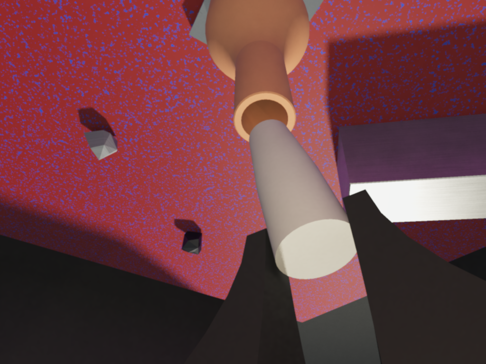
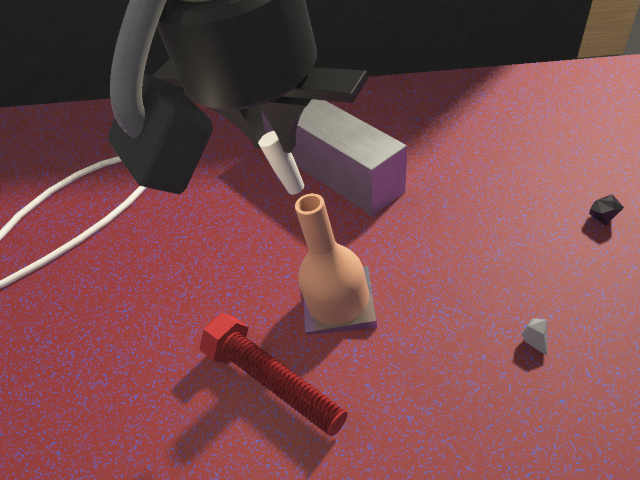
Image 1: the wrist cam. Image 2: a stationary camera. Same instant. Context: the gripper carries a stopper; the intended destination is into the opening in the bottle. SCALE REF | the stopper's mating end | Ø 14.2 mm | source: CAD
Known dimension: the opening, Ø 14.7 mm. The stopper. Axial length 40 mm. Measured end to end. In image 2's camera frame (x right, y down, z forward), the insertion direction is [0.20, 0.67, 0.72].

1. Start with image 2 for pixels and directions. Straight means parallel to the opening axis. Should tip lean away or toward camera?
away

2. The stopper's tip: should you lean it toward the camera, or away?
away

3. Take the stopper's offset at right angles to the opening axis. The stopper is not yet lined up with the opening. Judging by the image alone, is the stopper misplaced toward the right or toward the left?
Toward the left

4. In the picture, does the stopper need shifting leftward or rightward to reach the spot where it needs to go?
It needs shifting rightward.

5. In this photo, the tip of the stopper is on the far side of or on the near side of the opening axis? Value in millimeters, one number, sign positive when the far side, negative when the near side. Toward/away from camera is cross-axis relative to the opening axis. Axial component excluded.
-1.6

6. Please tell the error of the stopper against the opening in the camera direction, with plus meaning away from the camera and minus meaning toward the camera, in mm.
-1.6 mm

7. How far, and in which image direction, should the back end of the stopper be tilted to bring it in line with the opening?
8.3° to the right

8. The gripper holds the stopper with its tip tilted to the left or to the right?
The tip is tilted to the right.

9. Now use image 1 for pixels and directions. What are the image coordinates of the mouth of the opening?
(264, 120)

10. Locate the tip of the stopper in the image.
(269, 138)

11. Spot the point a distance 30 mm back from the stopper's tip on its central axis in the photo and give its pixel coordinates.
(301, 213)

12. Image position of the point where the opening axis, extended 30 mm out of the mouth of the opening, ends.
(270, 186)

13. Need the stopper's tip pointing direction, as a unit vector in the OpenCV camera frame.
[-0.15, -0.60, 0.79]

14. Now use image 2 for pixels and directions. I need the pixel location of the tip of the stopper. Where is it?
(296, 188)

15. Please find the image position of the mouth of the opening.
(309, 203)

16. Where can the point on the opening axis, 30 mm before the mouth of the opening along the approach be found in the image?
(298, 169)

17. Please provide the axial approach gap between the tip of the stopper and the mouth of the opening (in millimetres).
17.1 mm

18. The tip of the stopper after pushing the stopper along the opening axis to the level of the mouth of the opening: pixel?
(302, 207)

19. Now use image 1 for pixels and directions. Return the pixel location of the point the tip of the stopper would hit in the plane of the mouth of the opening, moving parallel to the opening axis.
(266, 105)

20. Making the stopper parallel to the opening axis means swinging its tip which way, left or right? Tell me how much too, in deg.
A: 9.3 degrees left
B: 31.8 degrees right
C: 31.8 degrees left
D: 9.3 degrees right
D

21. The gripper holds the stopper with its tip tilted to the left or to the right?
The tip is tilted to the left.
